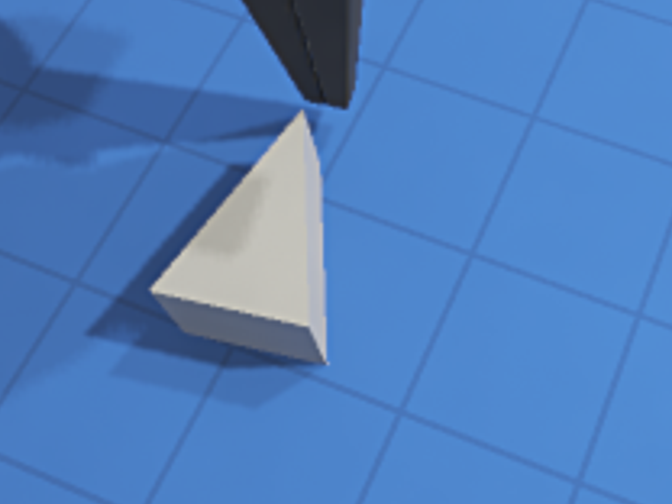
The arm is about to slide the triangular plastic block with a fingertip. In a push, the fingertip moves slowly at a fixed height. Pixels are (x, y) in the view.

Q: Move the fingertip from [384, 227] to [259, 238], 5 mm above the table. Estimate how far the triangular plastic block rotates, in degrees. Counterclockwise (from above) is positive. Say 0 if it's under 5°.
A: 50
